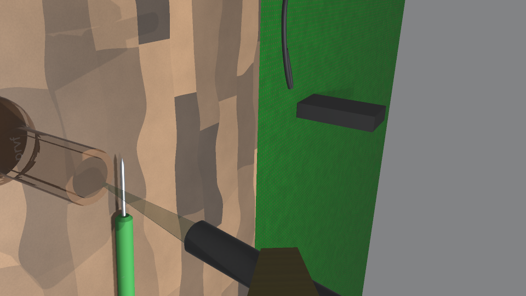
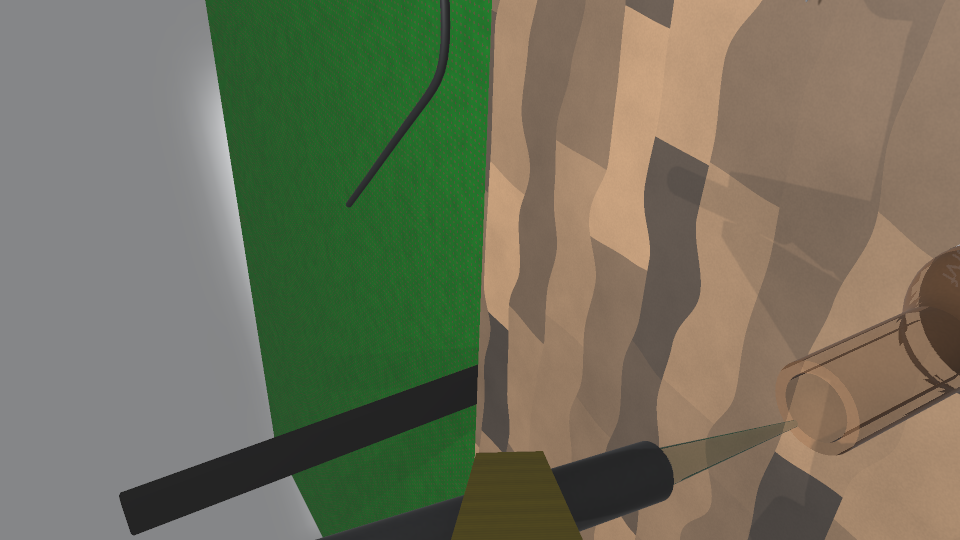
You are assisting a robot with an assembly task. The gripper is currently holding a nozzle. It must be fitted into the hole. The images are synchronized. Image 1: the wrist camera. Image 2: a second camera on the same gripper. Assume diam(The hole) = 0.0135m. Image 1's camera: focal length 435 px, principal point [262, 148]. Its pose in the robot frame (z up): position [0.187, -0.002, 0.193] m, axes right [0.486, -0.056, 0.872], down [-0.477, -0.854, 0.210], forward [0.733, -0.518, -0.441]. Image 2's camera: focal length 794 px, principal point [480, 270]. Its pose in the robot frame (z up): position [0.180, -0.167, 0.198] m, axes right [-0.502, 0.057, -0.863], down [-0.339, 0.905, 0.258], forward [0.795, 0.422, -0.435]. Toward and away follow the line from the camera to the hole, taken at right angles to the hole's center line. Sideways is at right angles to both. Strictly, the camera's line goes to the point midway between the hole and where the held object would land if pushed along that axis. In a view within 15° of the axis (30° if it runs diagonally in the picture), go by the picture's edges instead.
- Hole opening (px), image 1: [90, 177]
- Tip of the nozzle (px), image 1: [103, 183]
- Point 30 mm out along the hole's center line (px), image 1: [164, 202]
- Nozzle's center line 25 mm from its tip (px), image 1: [165, 219]
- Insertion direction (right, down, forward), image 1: [-0.87, -0.21, 0.44]
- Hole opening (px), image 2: [815, 407]
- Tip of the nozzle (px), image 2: [794, 423]
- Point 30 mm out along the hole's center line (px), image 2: [694, 467]
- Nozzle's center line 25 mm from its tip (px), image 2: [699, 455]
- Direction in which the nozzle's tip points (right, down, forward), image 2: [0.84, -0.11, 0.53]
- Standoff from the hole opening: 6.6 mm
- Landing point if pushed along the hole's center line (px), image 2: [819, 411]
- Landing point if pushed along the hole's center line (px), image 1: [88, 178]
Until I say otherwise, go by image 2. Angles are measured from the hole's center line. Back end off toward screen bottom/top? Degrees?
Toward screen top, 5°
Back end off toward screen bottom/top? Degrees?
Toward screen top, 5°
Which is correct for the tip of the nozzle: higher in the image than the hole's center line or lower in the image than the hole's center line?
Lower
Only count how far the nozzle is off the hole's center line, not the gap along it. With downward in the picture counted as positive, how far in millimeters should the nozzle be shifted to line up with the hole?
-0.9 mm
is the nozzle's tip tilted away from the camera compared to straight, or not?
yes
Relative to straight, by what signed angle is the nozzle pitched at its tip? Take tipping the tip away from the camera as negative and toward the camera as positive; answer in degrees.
-9°
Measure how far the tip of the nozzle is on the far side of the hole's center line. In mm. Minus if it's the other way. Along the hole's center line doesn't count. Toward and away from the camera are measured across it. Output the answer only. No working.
-0.5
